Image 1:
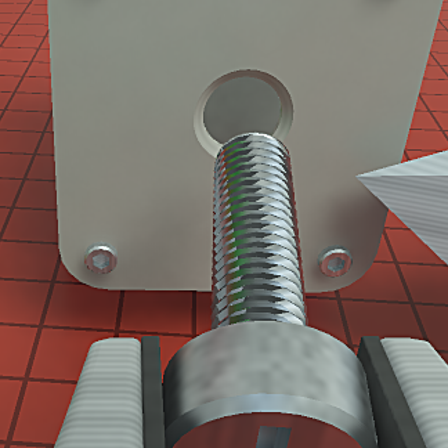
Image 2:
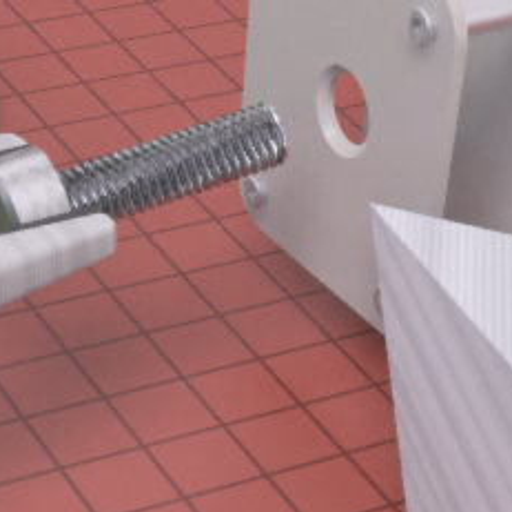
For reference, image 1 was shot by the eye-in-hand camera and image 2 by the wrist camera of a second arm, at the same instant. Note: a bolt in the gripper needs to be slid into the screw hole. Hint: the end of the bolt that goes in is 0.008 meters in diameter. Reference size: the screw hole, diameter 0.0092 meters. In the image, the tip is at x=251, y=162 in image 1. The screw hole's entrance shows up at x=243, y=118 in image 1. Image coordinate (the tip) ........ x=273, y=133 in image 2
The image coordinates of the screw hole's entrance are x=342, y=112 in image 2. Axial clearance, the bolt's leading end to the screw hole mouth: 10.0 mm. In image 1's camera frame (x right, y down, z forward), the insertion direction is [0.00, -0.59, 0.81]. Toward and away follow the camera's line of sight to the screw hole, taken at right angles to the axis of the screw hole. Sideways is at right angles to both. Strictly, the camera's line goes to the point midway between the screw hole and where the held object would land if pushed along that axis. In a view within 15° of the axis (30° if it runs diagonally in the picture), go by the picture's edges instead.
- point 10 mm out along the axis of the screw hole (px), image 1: x=255, y=156
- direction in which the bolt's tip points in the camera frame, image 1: [0.09, -0.70, 0.71]
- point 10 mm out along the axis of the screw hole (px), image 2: x=275, y=128
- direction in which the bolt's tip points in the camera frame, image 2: [0.89, -0.37, 0.28]
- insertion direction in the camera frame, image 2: [0.84, -0.32, 0.44]
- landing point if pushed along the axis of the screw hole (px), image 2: x=340, y=116
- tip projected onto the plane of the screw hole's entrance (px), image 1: x=240, y=123
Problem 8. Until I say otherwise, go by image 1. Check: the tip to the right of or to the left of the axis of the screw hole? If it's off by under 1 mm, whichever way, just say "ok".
ok
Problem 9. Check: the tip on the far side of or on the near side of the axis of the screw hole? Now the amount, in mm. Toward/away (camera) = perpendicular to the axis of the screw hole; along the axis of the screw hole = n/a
far side, 0.5 mm
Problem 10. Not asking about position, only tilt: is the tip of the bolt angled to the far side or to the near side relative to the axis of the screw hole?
near side
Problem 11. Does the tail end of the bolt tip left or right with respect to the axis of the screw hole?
left
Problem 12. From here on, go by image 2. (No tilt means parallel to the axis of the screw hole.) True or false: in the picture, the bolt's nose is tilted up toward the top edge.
True
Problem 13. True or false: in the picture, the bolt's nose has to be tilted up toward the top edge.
False
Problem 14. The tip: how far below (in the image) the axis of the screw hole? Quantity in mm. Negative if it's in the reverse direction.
0.4
